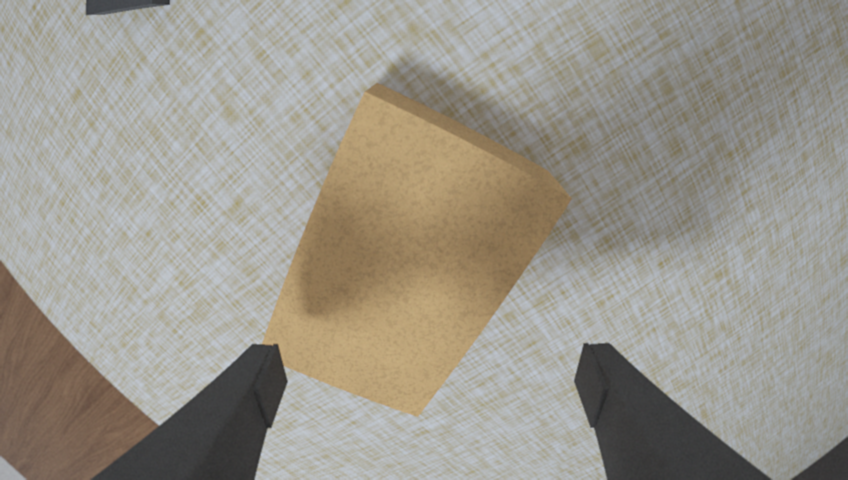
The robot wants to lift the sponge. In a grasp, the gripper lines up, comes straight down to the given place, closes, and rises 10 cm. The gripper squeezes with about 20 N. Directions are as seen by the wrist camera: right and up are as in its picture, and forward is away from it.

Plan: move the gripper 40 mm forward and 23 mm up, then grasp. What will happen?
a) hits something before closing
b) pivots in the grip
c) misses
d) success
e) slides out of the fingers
a

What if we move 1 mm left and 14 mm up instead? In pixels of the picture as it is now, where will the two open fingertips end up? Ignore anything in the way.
(276, 316) and (576, 315)

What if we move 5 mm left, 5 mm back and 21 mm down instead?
(267, 431) and (560, 434)

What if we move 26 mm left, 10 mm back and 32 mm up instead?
(184, 252) and (497, 252)

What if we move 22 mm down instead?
(289, 430) and (572, 430)
